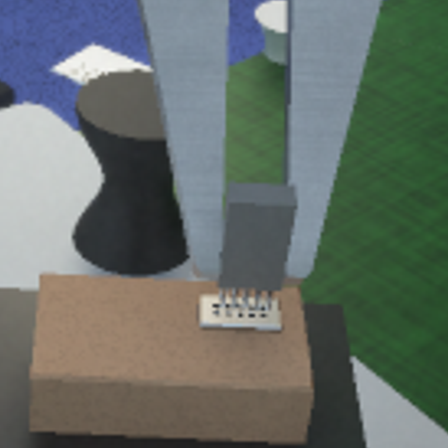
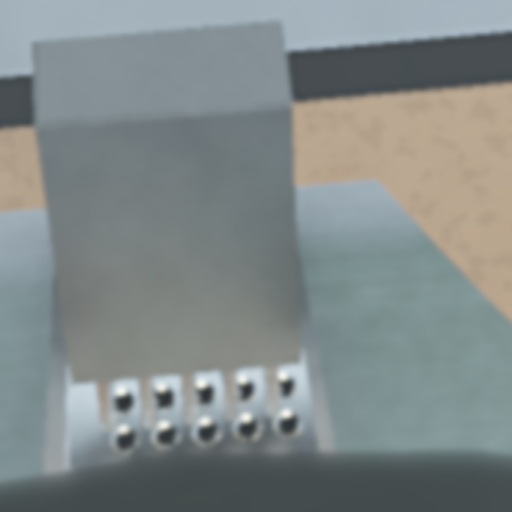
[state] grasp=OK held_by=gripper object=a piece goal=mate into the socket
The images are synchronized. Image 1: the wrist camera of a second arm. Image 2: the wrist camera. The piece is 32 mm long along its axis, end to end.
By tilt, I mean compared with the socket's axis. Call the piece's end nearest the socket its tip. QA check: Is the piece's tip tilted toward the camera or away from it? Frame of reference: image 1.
The tip is tilted 8° away from the camera.
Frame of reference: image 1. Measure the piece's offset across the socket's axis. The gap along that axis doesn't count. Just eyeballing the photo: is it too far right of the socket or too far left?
It's too far right.
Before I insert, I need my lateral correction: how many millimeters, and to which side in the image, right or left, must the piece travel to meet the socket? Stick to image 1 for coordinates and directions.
1 mm, left
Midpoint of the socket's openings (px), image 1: (240, 310)
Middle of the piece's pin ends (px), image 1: (245, 303)
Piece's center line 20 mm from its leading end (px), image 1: (255, 236)
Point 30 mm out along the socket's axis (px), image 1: (256, 196)
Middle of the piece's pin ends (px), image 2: (189, 400)
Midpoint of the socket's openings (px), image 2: (205, 413)
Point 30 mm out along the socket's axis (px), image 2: (181, 176)
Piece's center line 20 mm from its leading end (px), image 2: (172, 206)
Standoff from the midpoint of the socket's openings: 2 mm
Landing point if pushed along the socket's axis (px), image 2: (191, 413)
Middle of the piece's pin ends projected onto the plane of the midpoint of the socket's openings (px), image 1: (244, 311)
